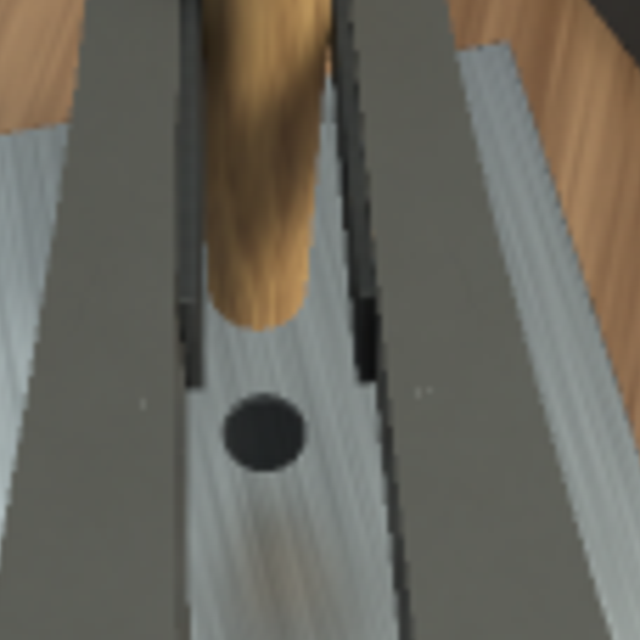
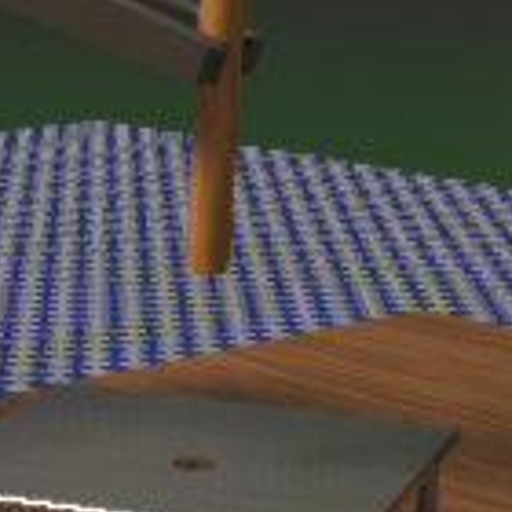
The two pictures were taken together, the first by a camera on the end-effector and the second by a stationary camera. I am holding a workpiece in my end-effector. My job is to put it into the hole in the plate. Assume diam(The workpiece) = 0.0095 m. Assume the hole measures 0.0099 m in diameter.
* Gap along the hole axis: 44 mm
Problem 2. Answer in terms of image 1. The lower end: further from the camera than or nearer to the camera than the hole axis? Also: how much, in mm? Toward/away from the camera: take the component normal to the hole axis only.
Further, 1 mm
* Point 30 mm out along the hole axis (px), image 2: [200, 332]
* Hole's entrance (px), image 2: [194, 464]
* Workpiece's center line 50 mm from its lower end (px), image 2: [221, 39]
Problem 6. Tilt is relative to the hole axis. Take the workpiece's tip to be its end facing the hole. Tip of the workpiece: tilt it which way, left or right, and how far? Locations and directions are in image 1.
2° to the right
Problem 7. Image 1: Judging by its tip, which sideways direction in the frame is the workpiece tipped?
Left
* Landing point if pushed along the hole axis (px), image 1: [264, 427]
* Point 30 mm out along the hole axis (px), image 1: [259, 342]
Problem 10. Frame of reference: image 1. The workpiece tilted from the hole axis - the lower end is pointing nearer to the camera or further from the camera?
Nearer
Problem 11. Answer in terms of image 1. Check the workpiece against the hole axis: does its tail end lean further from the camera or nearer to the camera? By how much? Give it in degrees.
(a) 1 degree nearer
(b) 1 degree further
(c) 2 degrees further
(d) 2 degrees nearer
c
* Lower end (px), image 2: [206, 269]
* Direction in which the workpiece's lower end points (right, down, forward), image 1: [-0.11, 0.57, 0.81]
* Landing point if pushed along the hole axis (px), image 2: [197, 464]
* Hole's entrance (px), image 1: [264, 432]
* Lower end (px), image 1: [257, 284]
